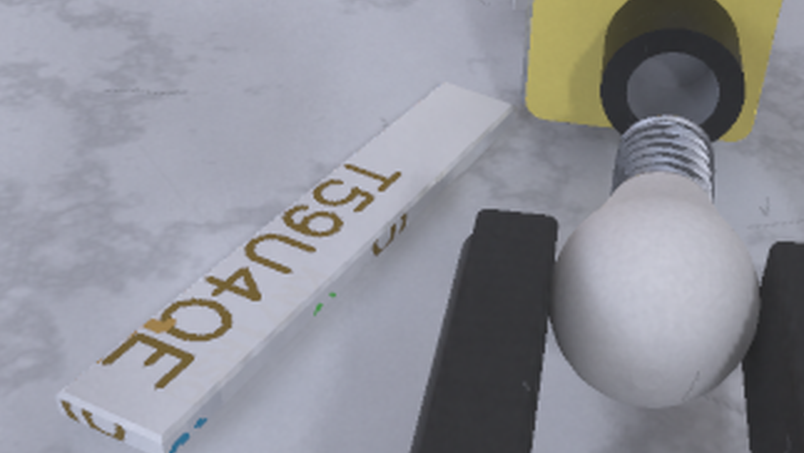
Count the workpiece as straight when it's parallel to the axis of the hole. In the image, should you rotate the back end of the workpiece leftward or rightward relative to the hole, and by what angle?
Rightward, 3.0°

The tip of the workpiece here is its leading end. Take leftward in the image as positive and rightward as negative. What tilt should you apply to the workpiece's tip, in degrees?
3.0°

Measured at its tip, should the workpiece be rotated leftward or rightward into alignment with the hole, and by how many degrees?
Leftward, 3.0°

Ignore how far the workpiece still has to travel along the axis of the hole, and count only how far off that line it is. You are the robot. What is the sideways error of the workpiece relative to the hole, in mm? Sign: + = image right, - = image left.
-1.2 mm
